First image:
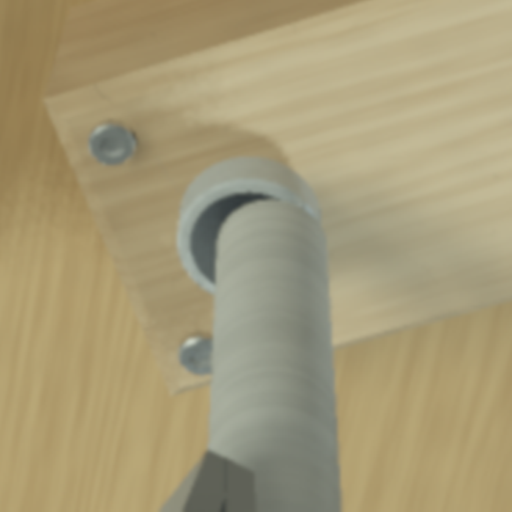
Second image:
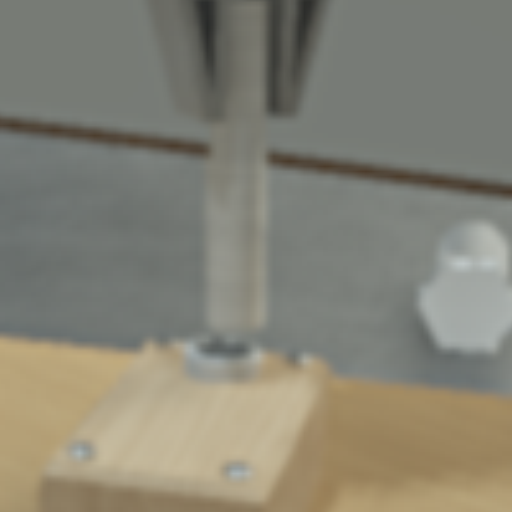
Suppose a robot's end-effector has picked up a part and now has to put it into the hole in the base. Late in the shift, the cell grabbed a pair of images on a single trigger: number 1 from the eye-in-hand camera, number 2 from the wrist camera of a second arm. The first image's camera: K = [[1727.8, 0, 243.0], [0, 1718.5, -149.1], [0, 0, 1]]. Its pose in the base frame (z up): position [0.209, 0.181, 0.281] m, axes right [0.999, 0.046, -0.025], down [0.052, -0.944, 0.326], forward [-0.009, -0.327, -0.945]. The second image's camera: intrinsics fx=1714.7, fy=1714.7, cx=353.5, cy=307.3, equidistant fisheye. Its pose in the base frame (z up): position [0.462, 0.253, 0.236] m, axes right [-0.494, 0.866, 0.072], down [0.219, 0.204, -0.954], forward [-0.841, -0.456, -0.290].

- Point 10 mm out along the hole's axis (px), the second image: [225, 296]
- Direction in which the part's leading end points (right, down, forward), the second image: [-0.03, 0.96, 0.29]
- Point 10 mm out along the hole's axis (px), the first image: [246, 303]
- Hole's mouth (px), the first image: [249, 244]
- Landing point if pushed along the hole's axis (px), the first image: [272, 211]
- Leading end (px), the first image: [272, 246]
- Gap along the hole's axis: 6.3 mm
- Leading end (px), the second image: [235, 323]
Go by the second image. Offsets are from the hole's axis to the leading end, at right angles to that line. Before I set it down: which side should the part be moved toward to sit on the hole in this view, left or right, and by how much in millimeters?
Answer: Left, 2.0 millimeters
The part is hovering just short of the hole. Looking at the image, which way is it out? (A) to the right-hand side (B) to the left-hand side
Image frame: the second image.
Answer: A
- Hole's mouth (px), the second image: [222, 348]
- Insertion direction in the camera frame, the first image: [0.03, -0.33, 0.94]
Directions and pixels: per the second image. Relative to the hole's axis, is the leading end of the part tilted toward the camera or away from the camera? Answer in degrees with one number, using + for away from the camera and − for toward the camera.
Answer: -0.5
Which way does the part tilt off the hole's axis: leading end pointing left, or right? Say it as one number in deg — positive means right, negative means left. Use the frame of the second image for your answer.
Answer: +2.3
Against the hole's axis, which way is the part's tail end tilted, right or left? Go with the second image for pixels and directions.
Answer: Left
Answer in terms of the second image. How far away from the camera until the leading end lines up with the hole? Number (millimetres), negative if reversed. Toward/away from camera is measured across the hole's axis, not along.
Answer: +3.8
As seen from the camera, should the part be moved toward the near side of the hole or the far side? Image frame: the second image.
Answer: far
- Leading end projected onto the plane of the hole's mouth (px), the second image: [233, 355]
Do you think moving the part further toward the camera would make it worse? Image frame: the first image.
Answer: Yes
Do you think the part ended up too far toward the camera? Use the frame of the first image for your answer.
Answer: Yes
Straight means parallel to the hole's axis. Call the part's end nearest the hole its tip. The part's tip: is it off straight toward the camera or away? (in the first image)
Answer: Toward, by 2.2°.
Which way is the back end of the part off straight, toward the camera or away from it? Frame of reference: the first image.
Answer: Away from the camera, by 2.2°.
